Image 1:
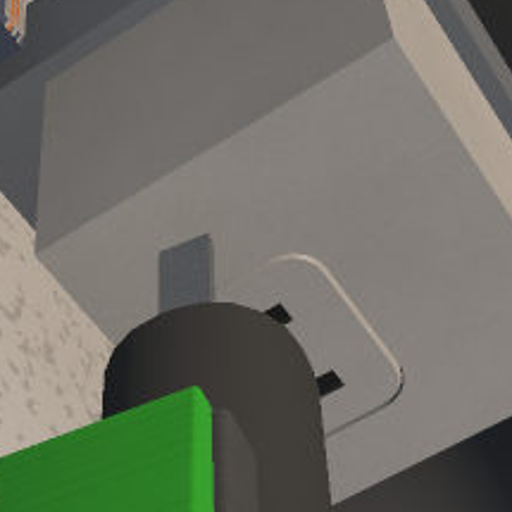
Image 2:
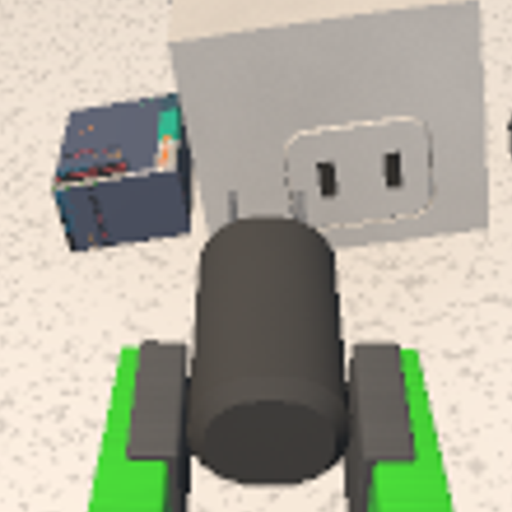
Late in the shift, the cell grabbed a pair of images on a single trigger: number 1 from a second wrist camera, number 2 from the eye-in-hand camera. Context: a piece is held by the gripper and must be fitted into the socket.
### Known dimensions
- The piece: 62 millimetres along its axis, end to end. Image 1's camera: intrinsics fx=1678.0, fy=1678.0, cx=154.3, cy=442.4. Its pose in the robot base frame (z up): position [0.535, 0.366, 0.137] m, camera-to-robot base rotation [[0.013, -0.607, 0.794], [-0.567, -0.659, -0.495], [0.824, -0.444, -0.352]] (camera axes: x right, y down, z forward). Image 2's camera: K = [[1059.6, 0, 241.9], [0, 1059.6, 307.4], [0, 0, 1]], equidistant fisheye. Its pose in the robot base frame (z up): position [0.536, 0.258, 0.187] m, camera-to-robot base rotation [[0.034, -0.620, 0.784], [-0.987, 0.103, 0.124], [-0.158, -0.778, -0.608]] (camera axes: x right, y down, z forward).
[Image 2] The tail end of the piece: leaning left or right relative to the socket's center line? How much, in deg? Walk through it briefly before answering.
Tip at (266,204)
50 mm back along its center line: (268,386)
If it were straight, that would be at (278,382)
The difference has a component of 10.8 px left
At about 6.62 px/mm, that's 10.8 / 6.62 = 1.6 mm
Its tail end leans asin(1.6 / 50) = 2° that way, so its tip points right
Final answer: left, 2 degrees
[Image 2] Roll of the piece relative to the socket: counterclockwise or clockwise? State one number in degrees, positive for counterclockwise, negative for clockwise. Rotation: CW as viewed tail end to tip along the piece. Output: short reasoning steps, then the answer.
Across its tip, its midline runs from (228,204) to (304,204)
Matched to the socket, that would run from (229,209) to (303,199)
So it's rolled about 9° clockwise
Final answer: -9
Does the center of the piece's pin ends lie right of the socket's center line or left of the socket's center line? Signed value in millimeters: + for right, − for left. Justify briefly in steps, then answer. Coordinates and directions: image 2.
Tip at (266,204), socket at (360,175)
Gap along the axis ≈ 5.6 mm
Pushed straight in, it lands at (265,188)
Its miss has a component of 96.1 px left
Scale that way ≈ 5.2 px/mm
Offset = 96.1 / 5.2 = 18.5 mm
Final answer: -18.5
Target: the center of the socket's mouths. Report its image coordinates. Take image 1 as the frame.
(286,359)
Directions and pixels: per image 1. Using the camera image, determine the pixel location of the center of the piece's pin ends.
(208,286)
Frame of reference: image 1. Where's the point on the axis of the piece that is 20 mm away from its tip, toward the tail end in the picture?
(211,388)
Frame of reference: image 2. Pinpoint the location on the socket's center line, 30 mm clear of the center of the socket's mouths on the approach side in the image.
(379,265)
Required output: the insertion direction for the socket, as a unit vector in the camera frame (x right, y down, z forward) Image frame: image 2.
[-0.02, -0.61, 0.79]
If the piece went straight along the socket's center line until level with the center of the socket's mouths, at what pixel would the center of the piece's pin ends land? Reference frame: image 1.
(206,260)
